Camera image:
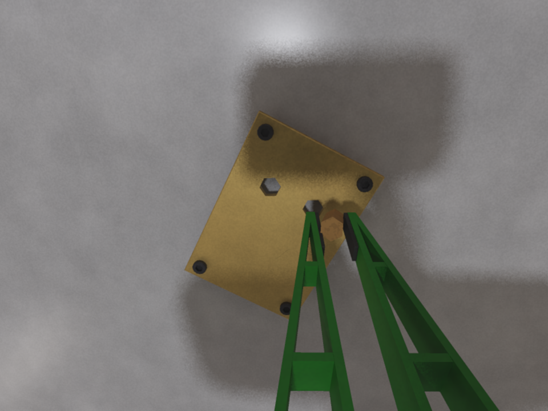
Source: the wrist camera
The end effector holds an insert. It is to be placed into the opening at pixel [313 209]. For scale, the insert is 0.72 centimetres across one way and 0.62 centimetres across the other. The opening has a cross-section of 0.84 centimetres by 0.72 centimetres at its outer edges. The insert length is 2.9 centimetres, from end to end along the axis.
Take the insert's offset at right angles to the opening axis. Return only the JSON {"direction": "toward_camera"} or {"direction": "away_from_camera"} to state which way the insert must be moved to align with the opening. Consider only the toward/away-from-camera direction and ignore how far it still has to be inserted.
{"direction": "toward_camera"}
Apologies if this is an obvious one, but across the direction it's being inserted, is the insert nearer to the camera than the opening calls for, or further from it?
further
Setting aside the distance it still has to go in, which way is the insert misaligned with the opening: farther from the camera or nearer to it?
Farther
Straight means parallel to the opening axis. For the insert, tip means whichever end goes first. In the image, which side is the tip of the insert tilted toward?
Right
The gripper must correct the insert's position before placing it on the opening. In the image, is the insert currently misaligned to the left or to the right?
To the right
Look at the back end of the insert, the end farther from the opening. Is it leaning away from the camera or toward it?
Toward it
